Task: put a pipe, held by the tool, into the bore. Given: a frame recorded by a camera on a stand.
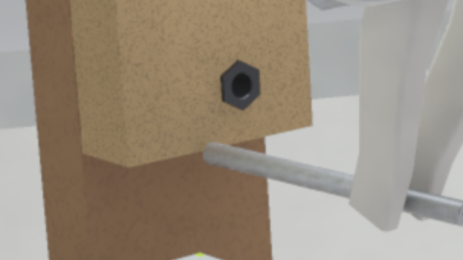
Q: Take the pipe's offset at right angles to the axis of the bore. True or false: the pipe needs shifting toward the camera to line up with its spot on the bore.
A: False
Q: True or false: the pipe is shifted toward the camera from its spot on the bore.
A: True
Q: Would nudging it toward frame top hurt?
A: No
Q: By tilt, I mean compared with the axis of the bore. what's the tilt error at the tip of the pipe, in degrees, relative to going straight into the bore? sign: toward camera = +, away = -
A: +10°
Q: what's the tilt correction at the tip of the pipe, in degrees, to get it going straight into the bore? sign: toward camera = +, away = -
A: -10°
